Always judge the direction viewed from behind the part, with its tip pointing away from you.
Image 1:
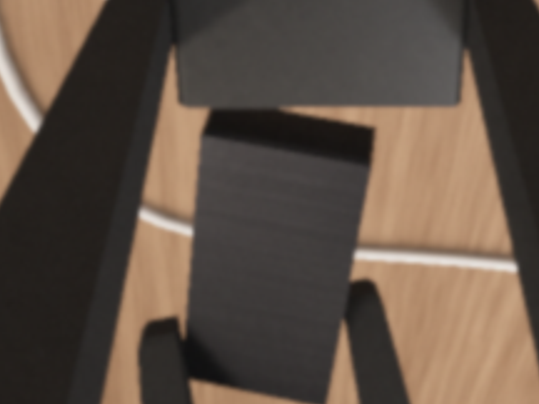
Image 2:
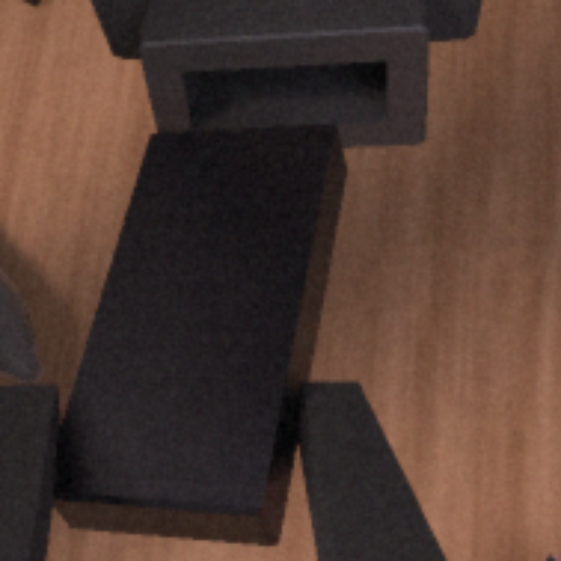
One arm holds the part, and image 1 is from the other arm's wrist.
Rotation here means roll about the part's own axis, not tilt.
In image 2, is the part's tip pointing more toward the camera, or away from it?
away
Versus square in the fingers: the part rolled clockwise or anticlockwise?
anticlockwise
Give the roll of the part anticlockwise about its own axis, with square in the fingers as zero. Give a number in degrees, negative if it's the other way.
+16.3
